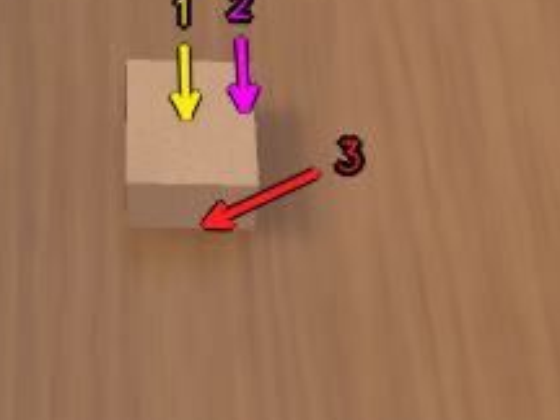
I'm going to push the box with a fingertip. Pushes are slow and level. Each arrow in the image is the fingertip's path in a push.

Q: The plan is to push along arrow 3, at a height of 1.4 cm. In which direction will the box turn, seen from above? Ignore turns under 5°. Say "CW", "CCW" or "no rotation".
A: CW

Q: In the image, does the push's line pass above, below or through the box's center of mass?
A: Below it

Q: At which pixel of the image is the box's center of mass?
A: (189, 143)

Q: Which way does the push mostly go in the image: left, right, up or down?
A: left
